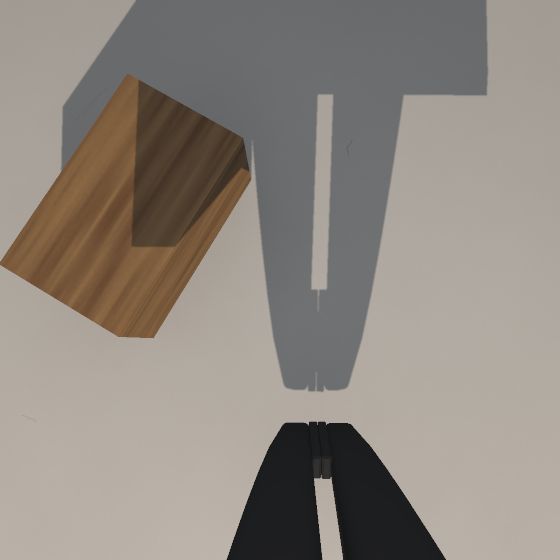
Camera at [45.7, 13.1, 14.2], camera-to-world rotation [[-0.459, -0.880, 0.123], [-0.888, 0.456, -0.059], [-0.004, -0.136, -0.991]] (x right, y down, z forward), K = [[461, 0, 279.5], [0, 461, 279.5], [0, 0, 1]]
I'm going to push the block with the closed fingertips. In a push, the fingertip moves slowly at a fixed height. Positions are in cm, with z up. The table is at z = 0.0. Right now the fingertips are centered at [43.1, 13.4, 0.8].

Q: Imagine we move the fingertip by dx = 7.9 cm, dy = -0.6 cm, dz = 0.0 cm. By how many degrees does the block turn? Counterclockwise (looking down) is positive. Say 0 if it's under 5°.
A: 22

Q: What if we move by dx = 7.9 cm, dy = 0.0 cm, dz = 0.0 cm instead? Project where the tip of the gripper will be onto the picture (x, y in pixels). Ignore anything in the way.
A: [193, 189]

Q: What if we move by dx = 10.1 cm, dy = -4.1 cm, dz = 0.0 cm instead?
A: [280, 72]

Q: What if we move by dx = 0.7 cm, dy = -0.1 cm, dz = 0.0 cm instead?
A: [309, 405]

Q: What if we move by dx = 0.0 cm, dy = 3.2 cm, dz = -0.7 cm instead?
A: [217, 478]
